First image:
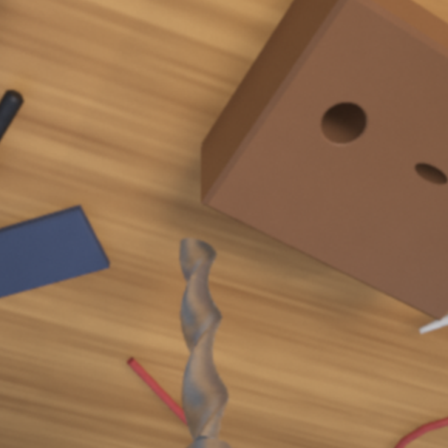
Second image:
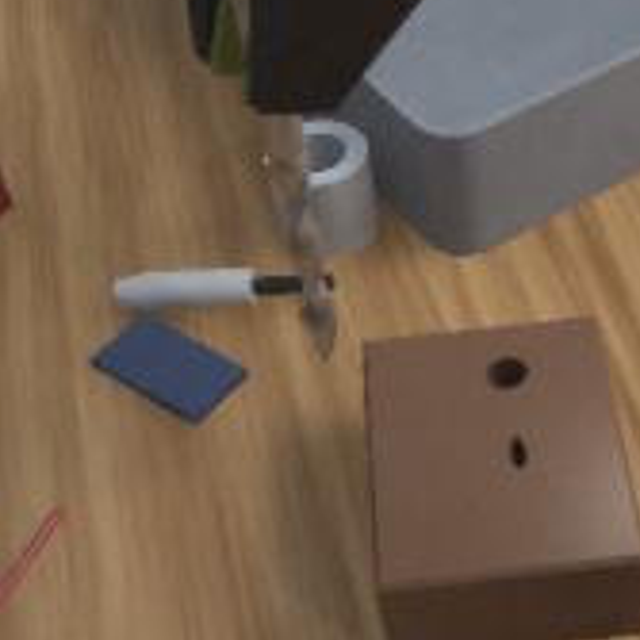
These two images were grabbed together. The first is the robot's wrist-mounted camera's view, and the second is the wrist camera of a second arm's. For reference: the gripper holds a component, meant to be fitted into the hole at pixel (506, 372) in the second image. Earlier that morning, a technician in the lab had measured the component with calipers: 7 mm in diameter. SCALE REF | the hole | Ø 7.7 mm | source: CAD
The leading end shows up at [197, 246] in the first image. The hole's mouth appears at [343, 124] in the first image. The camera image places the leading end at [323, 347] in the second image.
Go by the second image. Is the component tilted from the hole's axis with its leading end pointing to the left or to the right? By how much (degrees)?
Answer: left, 1 degree
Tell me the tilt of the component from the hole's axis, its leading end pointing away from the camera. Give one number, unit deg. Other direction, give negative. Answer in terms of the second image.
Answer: 2
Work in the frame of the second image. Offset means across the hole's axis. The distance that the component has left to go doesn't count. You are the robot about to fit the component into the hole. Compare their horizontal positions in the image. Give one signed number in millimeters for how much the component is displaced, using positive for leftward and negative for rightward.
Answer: +33 mm
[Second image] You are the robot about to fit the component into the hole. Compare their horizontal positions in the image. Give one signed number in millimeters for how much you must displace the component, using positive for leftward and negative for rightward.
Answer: -33 mm
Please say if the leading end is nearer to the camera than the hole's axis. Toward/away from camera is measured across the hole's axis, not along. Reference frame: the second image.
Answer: no
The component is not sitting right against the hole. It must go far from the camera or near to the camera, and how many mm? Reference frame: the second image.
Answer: Near to the camera, by 11 mm.
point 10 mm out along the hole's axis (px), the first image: [352, 152]
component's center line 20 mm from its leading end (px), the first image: [201, 316]
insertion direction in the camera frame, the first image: [-0.01, -0.60, 0.80]
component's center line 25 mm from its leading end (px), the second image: [304, 251]
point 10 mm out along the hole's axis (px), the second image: [503, 334]
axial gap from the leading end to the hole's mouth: 2 mm
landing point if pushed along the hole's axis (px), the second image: [325, 354]
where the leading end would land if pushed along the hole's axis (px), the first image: [197, 240]
